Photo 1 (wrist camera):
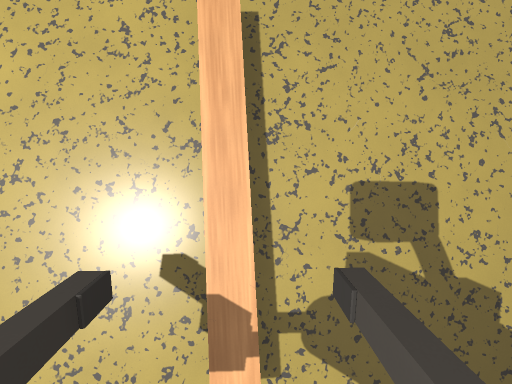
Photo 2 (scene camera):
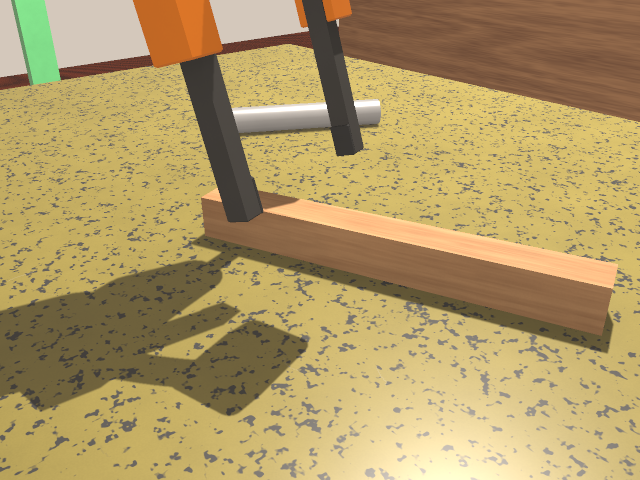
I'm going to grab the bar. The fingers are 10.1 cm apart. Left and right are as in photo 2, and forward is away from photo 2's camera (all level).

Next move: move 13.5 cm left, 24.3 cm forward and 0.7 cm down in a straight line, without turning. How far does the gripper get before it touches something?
All the way
